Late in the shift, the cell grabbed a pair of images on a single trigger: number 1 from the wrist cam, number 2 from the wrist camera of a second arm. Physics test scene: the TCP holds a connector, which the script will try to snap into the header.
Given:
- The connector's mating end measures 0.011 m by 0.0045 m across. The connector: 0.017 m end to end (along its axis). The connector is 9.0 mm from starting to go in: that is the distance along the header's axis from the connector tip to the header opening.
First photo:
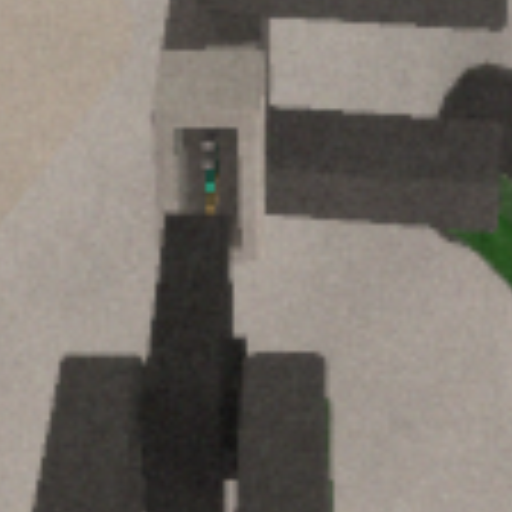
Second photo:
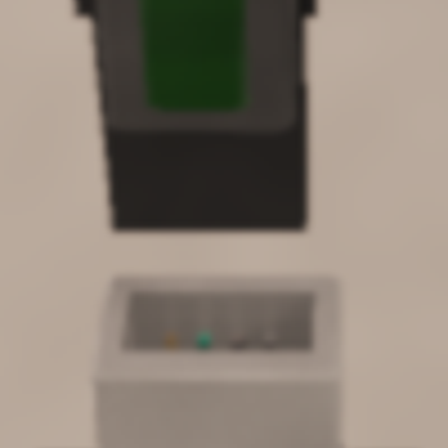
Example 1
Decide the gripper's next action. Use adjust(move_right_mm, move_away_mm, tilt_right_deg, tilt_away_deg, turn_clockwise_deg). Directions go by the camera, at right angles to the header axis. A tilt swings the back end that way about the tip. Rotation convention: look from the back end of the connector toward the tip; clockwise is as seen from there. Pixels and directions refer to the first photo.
adjust(0.0, 0.0, 0, 0, 0)
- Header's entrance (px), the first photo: [208, 189]
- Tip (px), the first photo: [200, 271]
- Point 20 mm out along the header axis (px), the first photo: [189, 388]
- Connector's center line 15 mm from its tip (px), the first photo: [185, 435]
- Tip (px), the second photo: [212, 208]
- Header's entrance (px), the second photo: [219, 321]
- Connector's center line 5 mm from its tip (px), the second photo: [208, 140]
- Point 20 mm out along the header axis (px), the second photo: [203, 54]
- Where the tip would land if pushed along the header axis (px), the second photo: [219, 321]
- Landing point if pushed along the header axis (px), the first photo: [208, 189]
